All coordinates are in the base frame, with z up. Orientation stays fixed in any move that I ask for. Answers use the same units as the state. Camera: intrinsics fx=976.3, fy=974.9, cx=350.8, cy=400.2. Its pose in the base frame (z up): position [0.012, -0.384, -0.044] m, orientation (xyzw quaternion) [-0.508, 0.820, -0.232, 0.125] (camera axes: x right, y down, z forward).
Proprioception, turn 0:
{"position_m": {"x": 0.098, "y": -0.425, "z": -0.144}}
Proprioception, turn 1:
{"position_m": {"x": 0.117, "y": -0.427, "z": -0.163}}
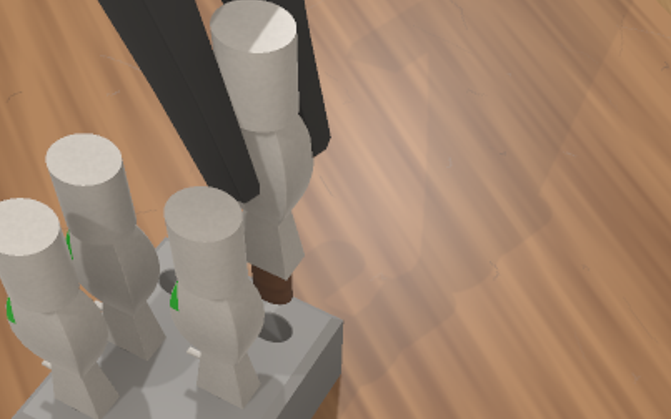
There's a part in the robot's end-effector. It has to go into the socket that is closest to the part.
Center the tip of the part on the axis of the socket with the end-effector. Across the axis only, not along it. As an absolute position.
{"x": 0.118, "y": -0.427, "z": -0.163}

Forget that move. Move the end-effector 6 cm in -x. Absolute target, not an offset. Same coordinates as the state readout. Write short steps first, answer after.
Now at {"x": 0.117, "y": -0.427, "z": -0.163}
Move by {"x": -0.060, "y": 0.000, "z": 0.000}
x: 0.117 - 0.060 = 0.057
y: -0.427 + 0.000 = -0.427
z: -0.163 + 0.000 = -0.163
Answer: {"x": 0.057, "y": -0.427, "z": -0.163}

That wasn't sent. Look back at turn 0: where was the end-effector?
{"x": 0.098, "y": -0.425, "z": -0.144}
